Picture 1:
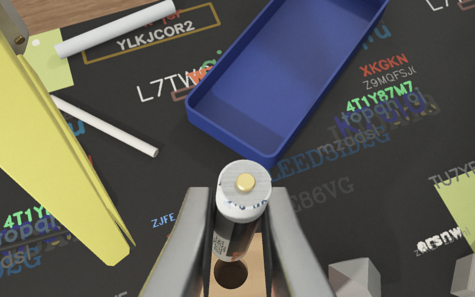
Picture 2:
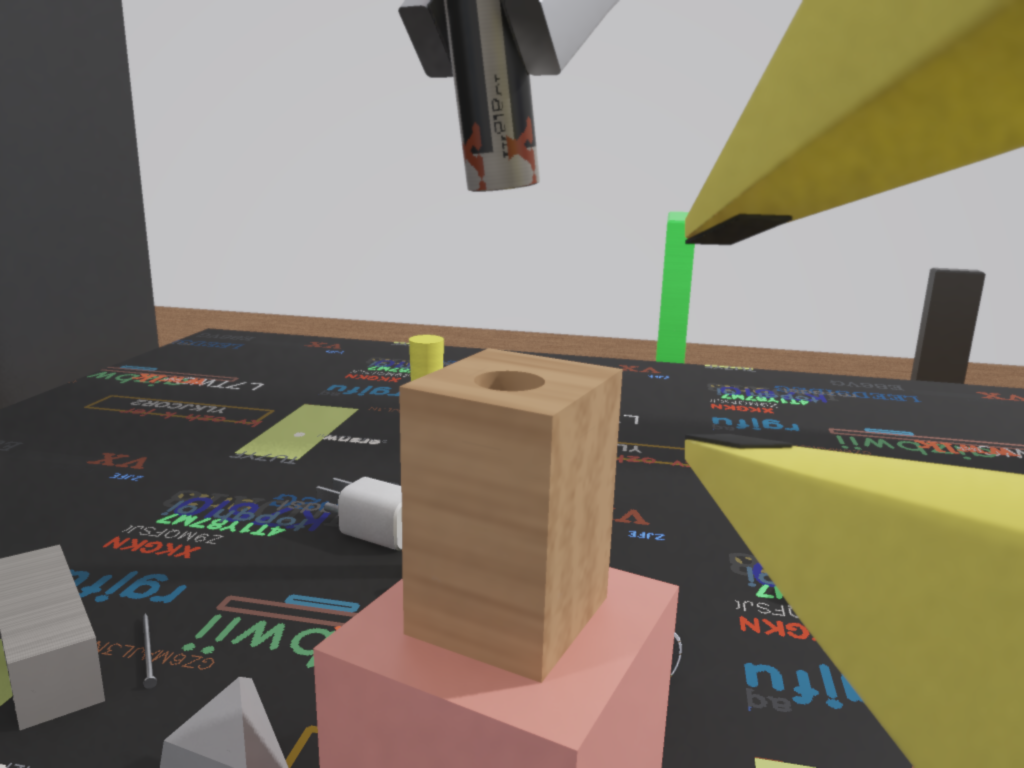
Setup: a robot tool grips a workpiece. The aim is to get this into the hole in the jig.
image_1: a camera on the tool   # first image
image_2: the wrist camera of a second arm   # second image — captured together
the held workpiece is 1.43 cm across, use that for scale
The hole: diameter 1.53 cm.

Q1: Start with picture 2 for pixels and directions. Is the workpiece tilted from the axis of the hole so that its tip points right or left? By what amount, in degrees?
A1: 8 degrees right

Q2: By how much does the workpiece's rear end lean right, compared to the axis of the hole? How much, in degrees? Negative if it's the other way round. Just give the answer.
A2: -8

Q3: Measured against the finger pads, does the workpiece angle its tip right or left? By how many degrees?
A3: 6 degrees right

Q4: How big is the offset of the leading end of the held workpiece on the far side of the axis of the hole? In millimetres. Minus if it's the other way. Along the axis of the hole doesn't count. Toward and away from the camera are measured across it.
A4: -3.3

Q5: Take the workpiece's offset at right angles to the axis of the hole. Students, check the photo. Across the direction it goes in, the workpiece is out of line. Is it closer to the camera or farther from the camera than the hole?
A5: Closer

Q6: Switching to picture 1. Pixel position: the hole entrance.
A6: x=230, y=271

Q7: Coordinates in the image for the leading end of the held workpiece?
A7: x=229, y=242

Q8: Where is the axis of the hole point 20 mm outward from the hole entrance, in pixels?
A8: x=230, y=263

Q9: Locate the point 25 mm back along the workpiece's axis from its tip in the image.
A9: x=236, y=217

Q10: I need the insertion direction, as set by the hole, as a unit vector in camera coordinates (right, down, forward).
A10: [0.00, 0.41, 0.91]

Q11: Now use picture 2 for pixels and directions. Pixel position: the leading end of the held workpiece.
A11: x=503, y=187

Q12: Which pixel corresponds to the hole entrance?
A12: x=509, y=380

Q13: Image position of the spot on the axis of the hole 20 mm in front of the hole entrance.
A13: x=511, y=287

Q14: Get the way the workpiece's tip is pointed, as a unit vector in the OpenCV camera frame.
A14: [0.11, 0.94, 0.32]

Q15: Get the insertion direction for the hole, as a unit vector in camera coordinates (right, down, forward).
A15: [-0.02, 0.96, 0.29]

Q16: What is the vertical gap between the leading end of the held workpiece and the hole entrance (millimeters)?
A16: 40.2

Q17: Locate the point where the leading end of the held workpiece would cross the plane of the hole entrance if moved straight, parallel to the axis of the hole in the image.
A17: x=499, y=384

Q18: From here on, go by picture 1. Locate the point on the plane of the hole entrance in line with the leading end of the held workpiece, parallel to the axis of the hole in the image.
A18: x=230, y=262
